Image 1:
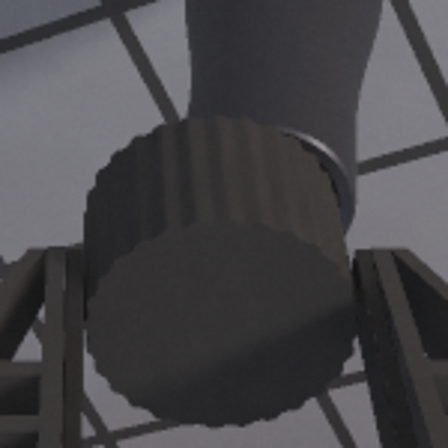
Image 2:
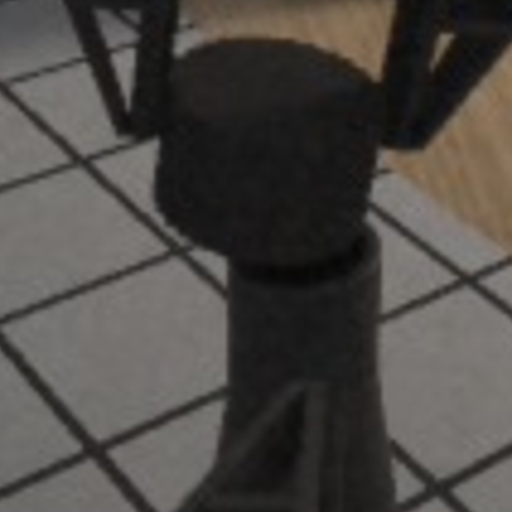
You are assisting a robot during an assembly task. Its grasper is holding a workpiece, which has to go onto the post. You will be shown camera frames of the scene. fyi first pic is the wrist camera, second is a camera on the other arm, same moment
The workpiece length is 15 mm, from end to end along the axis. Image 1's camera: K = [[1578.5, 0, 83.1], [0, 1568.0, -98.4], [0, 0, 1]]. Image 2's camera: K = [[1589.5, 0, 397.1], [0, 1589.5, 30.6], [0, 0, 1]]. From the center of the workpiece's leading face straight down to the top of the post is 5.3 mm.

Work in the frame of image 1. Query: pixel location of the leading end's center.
[210, 217]

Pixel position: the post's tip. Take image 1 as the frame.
[264, 200]

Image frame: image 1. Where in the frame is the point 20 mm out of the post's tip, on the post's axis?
[251, 338]

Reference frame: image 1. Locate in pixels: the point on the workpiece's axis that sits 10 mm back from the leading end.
[217, 287]

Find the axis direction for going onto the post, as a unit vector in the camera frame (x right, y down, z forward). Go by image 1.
[0.16, -0.46, 0.88]

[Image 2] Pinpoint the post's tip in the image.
[304, 244]

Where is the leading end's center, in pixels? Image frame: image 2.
[259, 202]

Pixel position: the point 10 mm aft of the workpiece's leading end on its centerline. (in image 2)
[272, 128]

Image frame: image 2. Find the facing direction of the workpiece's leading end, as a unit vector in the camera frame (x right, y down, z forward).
[-0.18, 0.88, 0.43]

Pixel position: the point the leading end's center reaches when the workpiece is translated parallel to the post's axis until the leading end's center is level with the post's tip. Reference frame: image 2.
[259, 240]

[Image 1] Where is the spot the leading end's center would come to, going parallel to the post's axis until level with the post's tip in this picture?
[214, 184]

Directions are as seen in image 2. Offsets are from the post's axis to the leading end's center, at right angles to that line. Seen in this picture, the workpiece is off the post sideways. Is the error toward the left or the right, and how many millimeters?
Toward the left, 5.2 mm

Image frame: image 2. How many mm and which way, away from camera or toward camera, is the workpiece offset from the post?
0.7 mm away from the camera.
